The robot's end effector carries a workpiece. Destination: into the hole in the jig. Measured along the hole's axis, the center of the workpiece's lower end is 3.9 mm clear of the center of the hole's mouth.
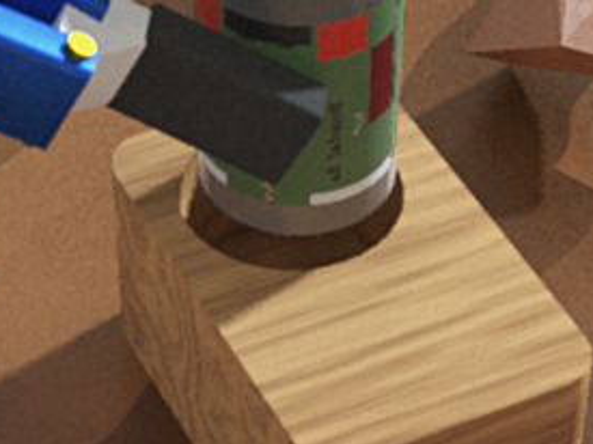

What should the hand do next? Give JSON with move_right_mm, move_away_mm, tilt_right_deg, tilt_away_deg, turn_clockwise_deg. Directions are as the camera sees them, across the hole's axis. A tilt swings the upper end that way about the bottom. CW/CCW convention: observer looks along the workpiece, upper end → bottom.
{"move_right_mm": -1.0, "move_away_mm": 0.1, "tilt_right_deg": 0, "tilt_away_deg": 0, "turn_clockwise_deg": 0}
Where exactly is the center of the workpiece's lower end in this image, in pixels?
[297, 176]
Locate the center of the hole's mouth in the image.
[291, 192]
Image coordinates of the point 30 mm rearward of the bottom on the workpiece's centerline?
[298, 42]
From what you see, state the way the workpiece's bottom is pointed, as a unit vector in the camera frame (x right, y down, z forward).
[-0.04, 0.65, 0.76]
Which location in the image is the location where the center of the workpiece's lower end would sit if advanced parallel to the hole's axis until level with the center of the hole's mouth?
[297, 192]
